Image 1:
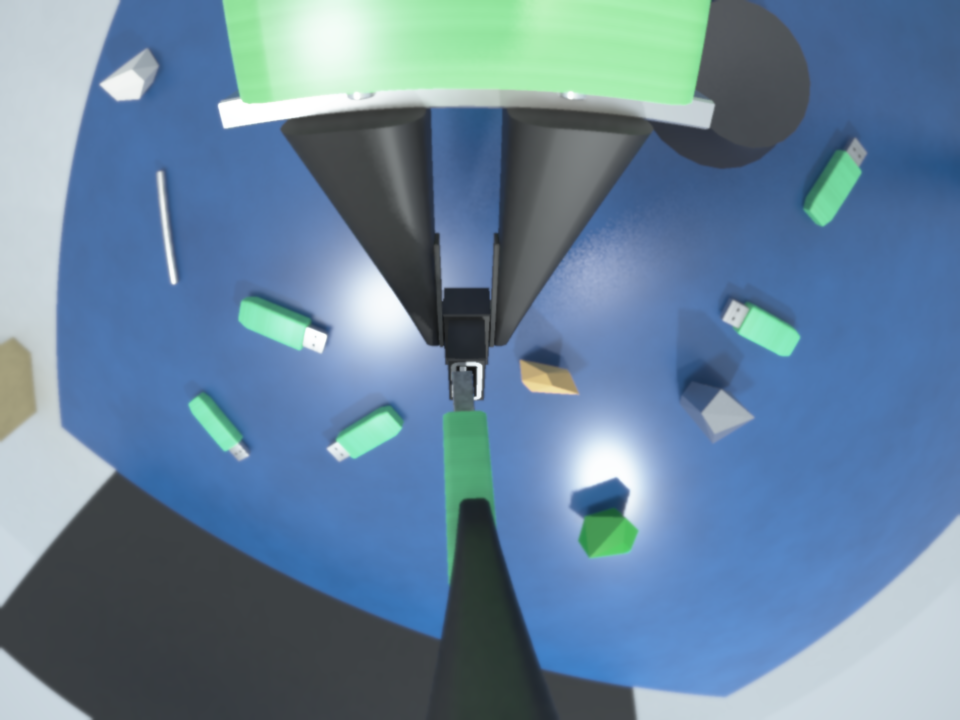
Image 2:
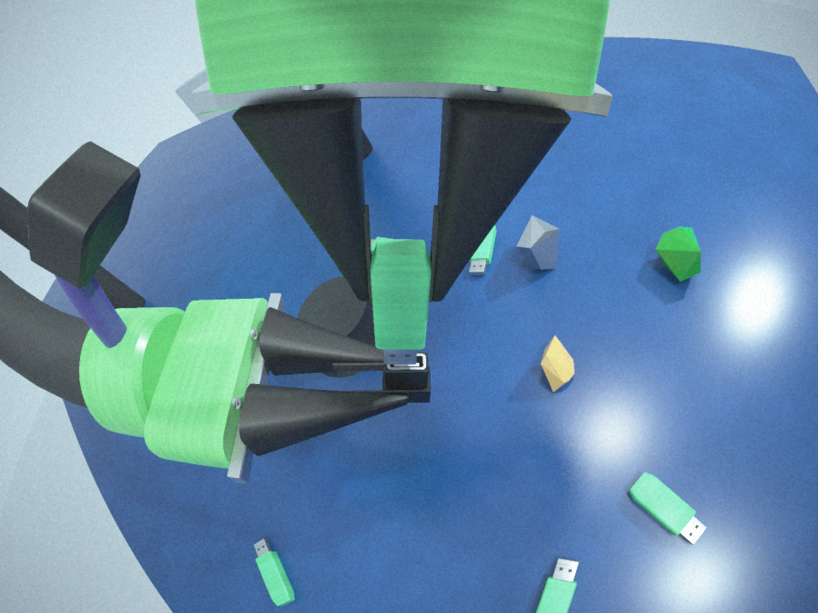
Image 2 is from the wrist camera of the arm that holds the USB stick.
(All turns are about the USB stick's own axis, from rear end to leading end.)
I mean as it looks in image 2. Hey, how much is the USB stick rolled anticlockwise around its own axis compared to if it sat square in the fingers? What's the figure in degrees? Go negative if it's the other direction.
0
